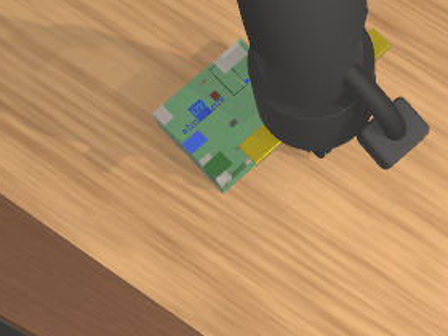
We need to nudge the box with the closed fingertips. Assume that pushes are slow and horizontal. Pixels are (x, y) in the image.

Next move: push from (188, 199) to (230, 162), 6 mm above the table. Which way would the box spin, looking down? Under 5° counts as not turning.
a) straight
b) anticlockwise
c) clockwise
b
